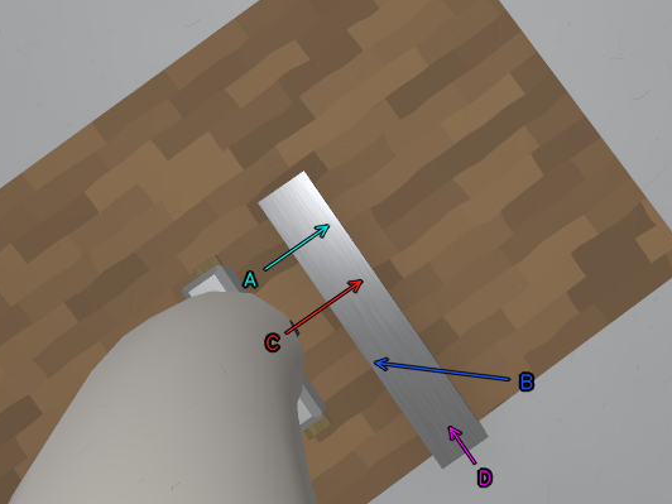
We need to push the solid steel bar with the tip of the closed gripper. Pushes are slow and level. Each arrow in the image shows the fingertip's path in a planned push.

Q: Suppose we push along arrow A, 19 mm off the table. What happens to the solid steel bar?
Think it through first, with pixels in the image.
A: The push goes from [265, 269] to [327, 226].
In the image, it goes mostly right.
The center of mass is at [373, 317].
The push's line passes above the center of mass.
Pushing right, above the center of mass, turns it clockwise.
Answer: It slides, and turns clockwise by about 15° (seen from above).
